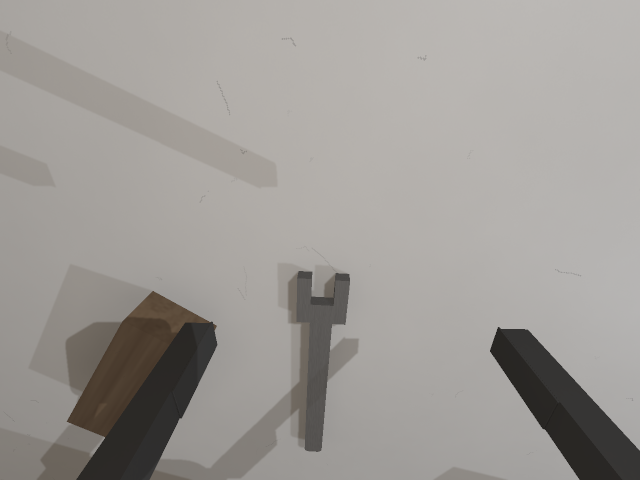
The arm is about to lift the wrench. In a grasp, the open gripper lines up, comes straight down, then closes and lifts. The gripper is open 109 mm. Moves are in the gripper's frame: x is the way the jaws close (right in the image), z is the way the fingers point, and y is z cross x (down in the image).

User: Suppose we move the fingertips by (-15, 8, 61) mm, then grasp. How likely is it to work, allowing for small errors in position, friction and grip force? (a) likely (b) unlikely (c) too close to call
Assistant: c
